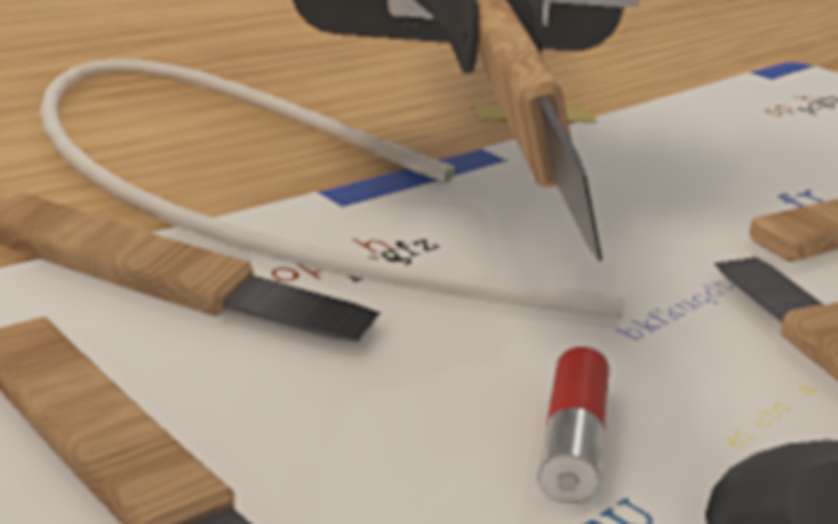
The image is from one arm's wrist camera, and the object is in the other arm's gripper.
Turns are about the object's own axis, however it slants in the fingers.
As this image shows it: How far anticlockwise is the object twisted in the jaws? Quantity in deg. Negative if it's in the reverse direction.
18
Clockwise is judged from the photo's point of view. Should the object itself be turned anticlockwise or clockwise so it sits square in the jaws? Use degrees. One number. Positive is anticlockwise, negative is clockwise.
-18
